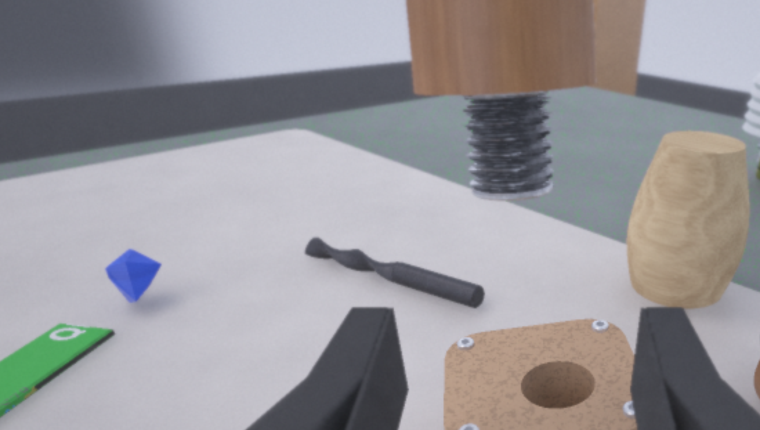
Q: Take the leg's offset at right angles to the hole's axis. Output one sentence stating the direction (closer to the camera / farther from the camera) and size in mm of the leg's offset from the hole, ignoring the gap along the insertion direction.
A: The leg is 1.6 mm farther from the camera.
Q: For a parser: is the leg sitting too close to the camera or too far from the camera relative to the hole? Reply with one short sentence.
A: It is too far from the camera.
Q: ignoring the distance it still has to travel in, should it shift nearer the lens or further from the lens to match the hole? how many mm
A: nearer the lens, 1.6 mm
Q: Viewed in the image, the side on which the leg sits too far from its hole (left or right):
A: Left
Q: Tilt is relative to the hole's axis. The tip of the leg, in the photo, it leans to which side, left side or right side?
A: left
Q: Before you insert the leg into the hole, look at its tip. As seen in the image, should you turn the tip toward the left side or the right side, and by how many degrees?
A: The right side, 2 degrees
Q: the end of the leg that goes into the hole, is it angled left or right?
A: left
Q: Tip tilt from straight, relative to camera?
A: 7° toward the camera.
